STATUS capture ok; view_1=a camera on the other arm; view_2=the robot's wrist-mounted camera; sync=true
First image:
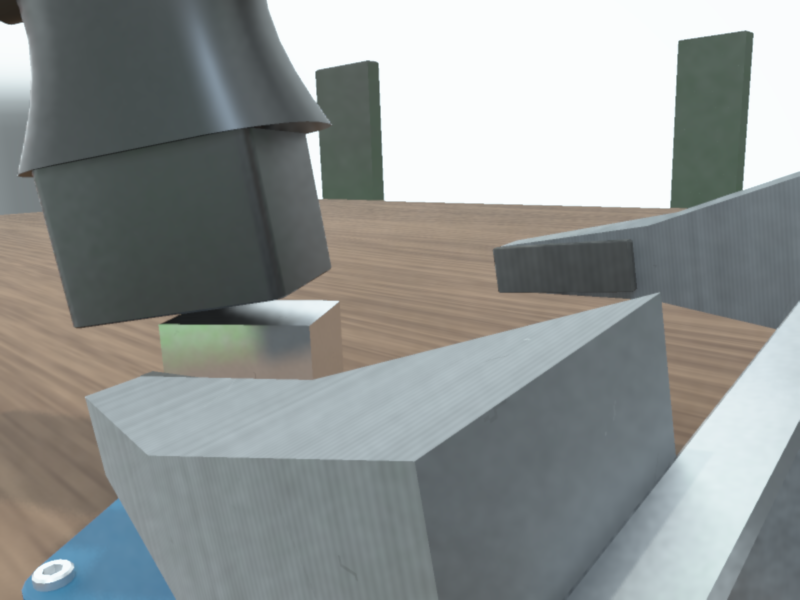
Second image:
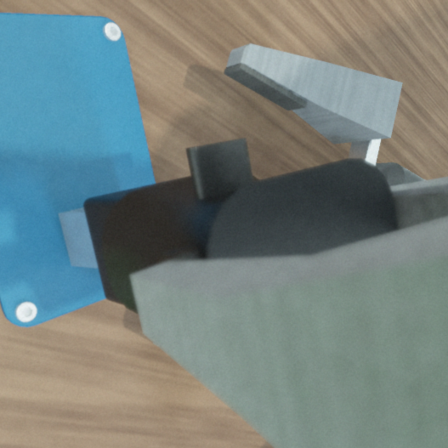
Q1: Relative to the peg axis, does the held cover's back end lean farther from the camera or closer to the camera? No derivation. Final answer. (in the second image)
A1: closer
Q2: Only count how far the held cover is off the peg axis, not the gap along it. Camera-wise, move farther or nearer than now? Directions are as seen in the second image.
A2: Farther
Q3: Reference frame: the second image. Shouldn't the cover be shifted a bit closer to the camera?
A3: No
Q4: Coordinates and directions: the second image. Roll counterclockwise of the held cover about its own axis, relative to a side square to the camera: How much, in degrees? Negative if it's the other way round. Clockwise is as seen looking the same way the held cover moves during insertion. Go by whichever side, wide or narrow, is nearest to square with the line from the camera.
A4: 19
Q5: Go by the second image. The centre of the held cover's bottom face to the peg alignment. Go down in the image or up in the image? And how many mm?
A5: 1.3 mm up
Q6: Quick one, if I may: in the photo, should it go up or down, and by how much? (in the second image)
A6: Up, 1.3 mm
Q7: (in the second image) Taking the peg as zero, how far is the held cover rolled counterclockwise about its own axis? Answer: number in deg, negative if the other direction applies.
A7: 0
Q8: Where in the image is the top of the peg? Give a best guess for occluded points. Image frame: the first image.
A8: (254, 311)
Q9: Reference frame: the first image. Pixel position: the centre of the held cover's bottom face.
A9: (213, 296)
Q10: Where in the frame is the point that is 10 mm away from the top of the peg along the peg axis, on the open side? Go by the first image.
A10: (249, 251)
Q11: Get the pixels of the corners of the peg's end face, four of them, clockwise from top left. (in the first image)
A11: (158, 324), (209, 300), (339, 300), (309, 325)
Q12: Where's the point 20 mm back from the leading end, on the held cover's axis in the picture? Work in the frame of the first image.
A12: (185, 175)
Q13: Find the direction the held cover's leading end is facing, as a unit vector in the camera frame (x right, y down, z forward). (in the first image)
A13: [0.17, 0.97, 0.18]
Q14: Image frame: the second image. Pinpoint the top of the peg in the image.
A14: (169, 230)
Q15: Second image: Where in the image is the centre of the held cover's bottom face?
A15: (153, 235)
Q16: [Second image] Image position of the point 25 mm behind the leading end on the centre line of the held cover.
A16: (201, 239)
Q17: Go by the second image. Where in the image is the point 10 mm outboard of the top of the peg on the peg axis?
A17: (190, 230)
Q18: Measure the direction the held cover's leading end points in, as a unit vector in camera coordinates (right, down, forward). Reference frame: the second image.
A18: [-0.66, -0.03, 0.75]
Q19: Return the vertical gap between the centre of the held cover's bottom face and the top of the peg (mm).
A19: 2.5
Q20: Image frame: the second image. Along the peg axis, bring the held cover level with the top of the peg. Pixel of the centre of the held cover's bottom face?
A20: (148, 235)
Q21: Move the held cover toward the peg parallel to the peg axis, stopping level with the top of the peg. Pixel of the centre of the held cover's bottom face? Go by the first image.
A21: (214, 311)
